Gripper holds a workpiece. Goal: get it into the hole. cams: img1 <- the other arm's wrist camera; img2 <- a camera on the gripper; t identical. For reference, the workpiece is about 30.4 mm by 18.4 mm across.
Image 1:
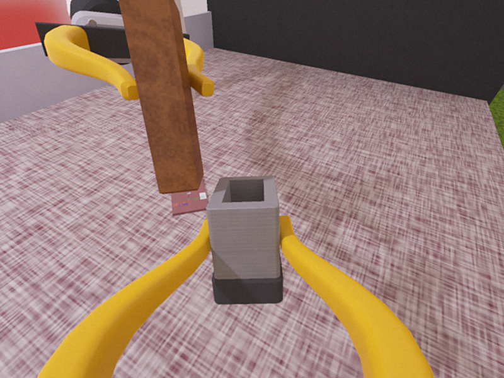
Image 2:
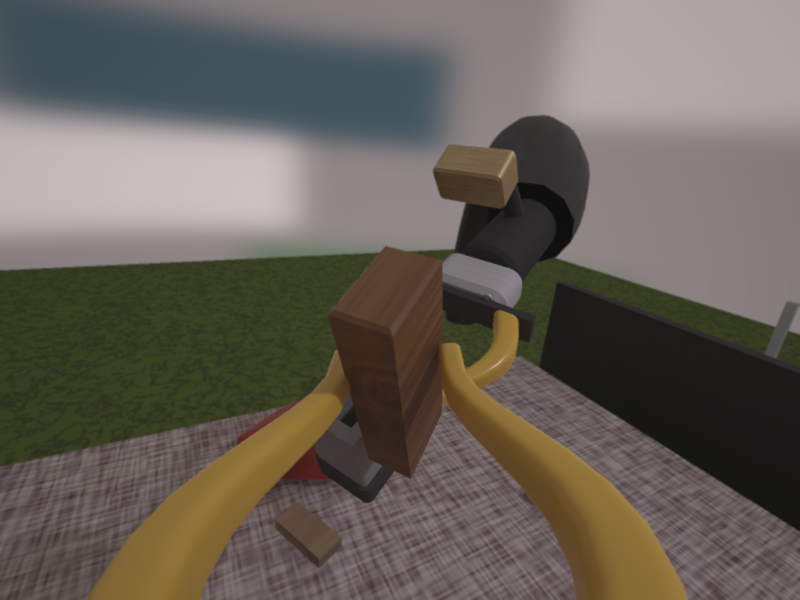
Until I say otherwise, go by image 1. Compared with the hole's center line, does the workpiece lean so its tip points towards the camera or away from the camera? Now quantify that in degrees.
Towards, 4°
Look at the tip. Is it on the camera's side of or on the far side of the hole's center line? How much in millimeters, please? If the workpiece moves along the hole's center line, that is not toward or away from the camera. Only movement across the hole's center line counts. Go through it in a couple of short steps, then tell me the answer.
Image 1: tip at [184, 184], hole at [244, 189]
Image 2: tip at [406, 436], hole at [357, 392]
Let g be the gap along the axis, d the offset away from image 1's camera, and s the offset to the right in image 1
s ≈ -30.2 mm
In image 1 it looks 4.6 mm out along the axis: 0.94 g + 0.35 d + 0.04 s = 4.6
In image 2 it looks -21.9 mm out along the axis: 0.62 g - 0.61 d + 0.48 s = -21.9
Solving: g = 1.2 mm, d = 13.4 mm
So: Far side, 13.4 mm
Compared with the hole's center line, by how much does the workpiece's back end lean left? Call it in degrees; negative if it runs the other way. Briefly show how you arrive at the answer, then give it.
Tip at [184, 184]
50 mm back along its center line: [166, 82]
If it were straight, that would be at [168, 81]
The difference has a component of 3.6 px left
At about 2.24 px/mm, that's 3.6 / 2.24 = 1.6 mm
Its back end leans asin(1.6 / 50) = 2° that way, so its tip points right
So: 2
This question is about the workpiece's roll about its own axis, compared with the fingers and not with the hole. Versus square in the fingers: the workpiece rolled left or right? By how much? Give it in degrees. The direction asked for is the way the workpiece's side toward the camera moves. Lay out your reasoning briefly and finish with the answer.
Across its tip, its midline runs from [169, 186] to [199, 182]
Square in the fingers, that would run from [169, 188] to [198, 181]
So it's rolled about 27° left
So: Left, 27°
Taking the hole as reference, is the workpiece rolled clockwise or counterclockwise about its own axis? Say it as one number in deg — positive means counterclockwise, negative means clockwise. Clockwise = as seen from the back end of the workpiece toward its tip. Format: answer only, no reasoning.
8
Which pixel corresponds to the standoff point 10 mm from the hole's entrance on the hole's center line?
[243, 170]
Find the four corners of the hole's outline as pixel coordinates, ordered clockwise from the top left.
[229, 180], [263, 178], [264, 201], [221, 202]
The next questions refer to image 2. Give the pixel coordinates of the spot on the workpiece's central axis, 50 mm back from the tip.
[397, 361]
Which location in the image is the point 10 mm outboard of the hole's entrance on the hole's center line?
[354, 378]
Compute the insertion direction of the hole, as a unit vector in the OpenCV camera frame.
[0.07, 0.76, 0.64]
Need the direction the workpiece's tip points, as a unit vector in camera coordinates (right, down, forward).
[0.07, 0.71, 0.70]
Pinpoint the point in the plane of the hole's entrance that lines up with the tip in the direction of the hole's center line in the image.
[407, 438]
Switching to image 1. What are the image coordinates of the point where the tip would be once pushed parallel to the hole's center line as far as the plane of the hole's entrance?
[184, 186]
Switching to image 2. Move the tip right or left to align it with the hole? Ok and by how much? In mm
Left, 17.6 mm
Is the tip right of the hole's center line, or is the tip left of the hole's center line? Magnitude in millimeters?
Right, 17.6 mm
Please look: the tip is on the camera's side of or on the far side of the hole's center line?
Camera's side
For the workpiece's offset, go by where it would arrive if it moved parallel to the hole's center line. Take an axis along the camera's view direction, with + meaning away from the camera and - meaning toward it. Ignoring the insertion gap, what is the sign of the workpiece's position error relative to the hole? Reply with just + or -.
-
